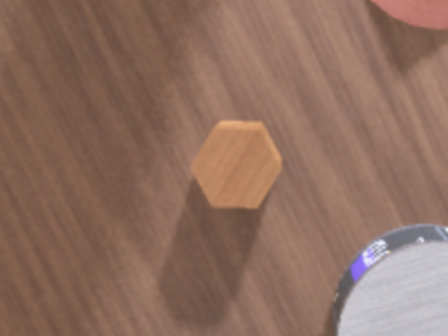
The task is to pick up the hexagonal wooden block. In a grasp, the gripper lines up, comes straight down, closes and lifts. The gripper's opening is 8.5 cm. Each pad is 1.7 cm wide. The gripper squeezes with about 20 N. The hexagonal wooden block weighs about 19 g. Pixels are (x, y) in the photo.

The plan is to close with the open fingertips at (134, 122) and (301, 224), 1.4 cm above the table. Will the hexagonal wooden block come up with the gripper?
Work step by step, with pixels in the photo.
Way in: clear.
The fingers overlap it by 2.2 cm from their tips.
Width at the pads: 3.1 cm
Once gripped, the pads press on it head-on.
Weight: about 19 g
Center of mass: (238, 162), 1.0 cm horizontally from the middle of where it's gripped
The pads can hold that.
Answer: Yes
